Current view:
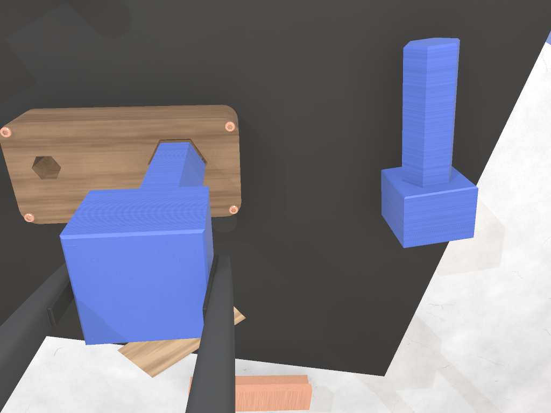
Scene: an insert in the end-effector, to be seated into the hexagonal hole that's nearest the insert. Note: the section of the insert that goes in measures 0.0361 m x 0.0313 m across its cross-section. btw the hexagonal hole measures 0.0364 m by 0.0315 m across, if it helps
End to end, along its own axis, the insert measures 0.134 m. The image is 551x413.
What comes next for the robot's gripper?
It's lined up and straight, so slide it straight in.
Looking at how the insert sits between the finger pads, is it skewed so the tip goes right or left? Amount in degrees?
5° left
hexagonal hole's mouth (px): (177, 163)
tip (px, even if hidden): (177, 165)
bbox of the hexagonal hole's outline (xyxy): [150, 140, 204, 186]
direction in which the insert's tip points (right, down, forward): [-0.09, -0.43, 0.90]
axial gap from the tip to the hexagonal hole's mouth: 2.3 mm
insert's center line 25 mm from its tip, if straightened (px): (173, 180)
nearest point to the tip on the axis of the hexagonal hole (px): (177, 165)
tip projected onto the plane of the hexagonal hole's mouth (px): (177, 163)
